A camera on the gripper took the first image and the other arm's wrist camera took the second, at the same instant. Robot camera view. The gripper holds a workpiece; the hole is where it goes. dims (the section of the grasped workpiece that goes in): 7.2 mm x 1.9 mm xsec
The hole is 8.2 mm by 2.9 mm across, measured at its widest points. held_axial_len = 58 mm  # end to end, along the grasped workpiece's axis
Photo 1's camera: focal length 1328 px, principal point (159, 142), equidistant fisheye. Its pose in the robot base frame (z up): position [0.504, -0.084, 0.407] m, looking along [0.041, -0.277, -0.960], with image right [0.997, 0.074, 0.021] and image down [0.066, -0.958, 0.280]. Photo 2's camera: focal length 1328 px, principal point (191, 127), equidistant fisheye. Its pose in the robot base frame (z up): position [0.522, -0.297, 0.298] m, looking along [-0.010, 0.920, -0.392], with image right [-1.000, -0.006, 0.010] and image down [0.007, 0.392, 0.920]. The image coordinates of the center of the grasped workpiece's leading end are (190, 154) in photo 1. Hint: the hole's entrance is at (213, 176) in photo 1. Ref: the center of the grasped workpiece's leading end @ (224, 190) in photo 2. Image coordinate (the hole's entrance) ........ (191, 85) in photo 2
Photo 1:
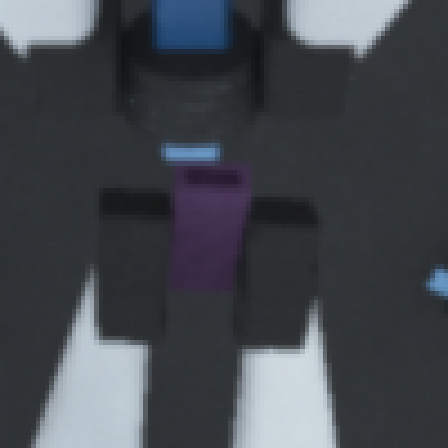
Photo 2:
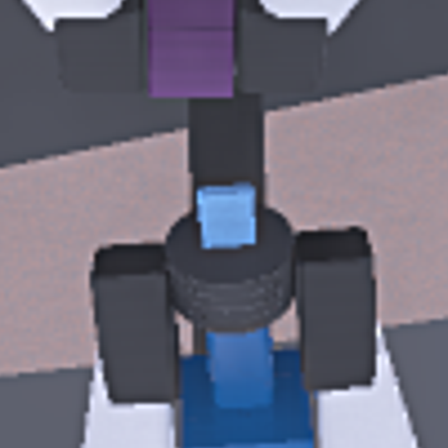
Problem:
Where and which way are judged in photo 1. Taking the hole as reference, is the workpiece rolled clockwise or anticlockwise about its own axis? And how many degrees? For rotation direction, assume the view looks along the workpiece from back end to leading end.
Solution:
Can't tell exactly from this view: probably between 10° clockwise and 18° anticlockwise. A closer look or another angle would help.
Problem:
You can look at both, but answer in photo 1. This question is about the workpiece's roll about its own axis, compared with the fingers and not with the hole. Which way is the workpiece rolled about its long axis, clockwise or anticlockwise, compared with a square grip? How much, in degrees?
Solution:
Hard to tell from this view: somewhere between 20° clockwise and 8° anticlockwise. A closer look or another angle would help.
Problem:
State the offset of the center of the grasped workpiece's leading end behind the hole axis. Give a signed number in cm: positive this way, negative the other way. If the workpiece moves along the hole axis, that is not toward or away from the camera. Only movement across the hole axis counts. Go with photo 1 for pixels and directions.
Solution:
-0.8
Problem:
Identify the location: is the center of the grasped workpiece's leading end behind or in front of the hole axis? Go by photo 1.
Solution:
in front
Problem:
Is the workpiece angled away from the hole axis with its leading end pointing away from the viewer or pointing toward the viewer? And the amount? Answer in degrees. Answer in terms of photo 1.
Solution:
2° toward
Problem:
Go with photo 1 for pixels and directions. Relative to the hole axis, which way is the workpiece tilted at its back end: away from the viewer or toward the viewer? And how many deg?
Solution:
2° away
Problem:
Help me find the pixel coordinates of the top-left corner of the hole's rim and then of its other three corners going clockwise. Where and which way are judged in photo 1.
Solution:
(184, 167), (241, 170), (241, 186), (184, 182)
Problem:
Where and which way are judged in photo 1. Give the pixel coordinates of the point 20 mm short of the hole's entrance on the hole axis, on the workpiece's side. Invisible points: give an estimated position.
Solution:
(228, 76)
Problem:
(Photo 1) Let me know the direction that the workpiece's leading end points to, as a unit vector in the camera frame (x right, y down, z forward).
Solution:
[0.01, 0.72, 0.70]
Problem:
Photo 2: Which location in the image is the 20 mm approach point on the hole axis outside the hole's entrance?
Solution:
(191, 202)
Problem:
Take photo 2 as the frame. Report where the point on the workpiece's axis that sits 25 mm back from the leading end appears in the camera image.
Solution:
(237, 318)
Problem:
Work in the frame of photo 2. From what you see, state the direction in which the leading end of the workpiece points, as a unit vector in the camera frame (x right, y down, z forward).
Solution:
[-0.09, -0.78, -0.63]
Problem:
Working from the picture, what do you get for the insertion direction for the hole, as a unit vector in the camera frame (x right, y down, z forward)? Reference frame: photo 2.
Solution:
[0.00, -0.81, -0.59]
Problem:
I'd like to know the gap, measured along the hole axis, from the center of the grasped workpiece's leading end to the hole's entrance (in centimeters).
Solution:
1.2
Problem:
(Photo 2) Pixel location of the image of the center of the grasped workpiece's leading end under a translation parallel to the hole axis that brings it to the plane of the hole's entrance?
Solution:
(226, 117)
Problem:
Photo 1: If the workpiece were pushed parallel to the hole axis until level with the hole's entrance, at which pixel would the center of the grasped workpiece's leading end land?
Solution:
(183, 213)
